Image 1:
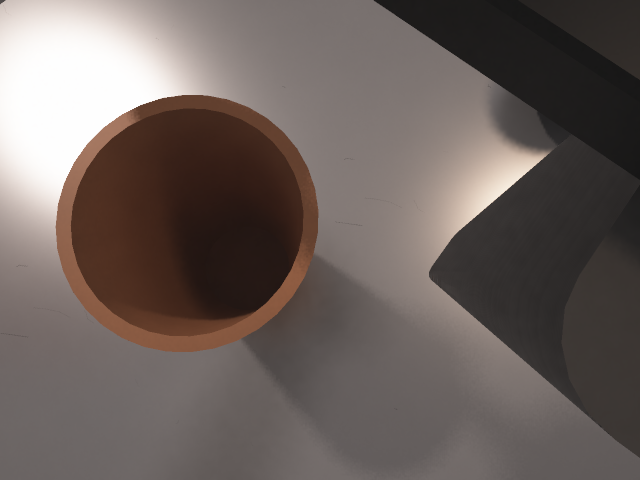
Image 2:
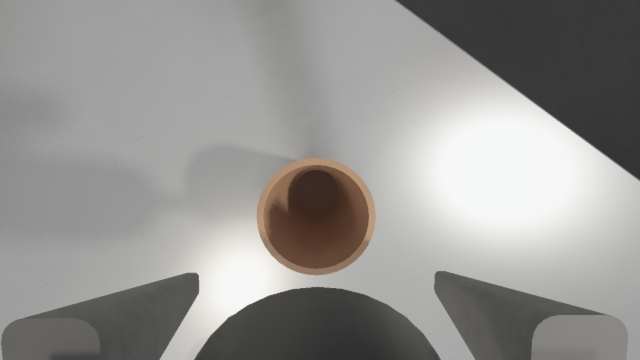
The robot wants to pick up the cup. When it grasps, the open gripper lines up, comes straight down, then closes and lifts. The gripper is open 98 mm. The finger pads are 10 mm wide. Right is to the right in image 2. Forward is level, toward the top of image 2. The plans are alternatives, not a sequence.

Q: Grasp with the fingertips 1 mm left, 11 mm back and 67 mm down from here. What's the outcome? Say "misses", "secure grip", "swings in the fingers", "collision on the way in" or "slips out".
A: slips out

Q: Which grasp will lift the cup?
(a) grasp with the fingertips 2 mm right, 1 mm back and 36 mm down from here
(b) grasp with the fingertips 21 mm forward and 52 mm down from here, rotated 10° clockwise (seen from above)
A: (b)

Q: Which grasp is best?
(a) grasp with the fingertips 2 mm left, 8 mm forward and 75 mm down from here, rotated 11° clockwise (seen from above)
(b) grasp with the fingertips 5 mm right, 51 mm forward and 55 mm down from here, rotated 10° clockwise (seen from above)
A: (a)
